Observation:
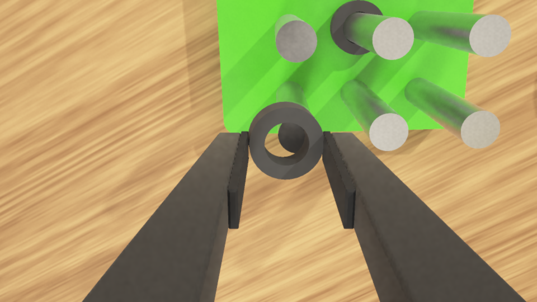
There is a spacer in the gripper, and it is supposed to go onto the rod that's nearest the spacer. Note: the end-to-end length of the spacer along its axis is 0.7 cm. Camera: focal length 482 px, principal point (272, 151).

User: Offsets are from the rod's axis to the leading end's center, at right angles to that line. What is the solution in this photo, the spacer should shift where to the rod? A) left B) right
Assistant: B

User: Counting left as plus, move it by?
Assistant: -4 mm

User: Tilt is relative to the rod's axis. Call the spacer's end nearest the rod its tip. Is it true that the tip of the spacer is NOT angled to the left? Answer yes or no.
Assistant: no

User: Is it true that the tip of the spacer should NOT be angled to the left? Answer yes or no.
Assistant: yes

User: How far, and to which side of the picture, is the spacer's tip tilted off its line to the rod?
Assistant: 5.4° to the left

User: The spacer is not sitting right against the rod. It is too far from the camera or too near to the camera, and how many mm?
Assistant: Too near to the camera, by 1 mm.

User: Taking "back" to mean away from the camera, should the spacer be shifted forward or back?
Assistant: back
